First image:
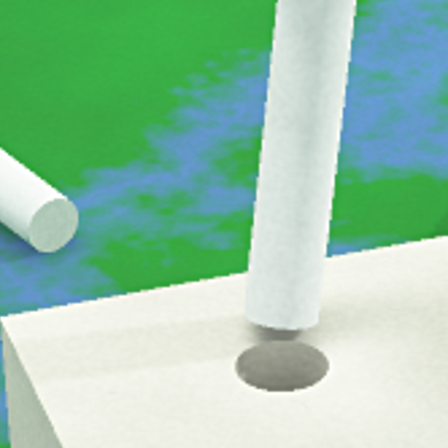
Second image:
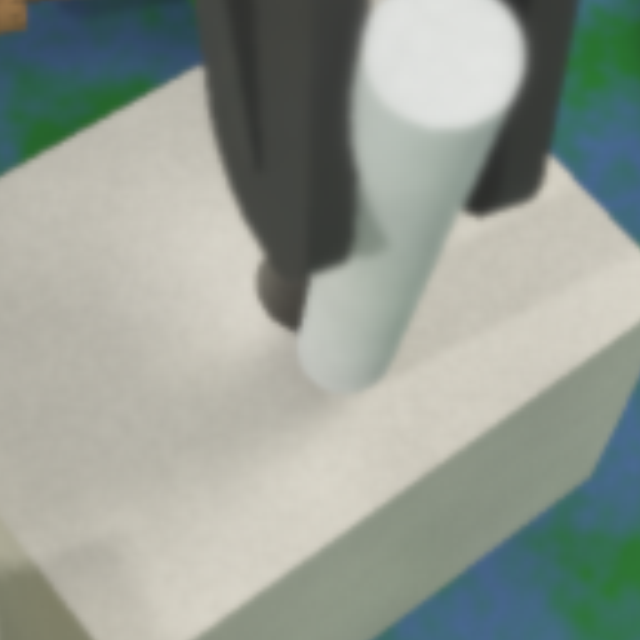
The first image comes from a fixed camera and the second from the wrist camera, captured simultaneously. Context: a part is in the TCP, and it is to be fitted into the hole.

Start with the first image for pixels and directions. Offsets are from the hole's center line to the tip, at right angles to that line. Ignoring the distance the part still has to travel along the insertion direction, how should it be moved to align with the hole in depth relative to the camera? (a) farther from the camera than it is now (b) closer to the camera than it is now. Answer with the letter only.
b
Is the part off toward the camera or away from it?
away
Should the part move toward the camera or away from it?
toward
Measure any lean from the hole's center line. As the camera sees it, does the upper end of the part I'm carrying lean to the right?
Yes
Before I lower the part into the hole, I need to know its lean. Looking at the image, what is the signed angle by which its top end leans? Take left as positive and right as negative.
-7°
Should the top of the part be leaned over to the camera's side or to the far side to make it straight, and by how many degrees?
To the camera's side, 14 degrees.
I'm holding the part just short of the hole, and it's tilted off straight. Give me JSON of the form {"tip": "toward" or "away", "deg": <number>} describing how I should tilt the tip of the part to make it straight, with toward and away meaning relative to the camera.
{"tip": "away", "deg": 14}
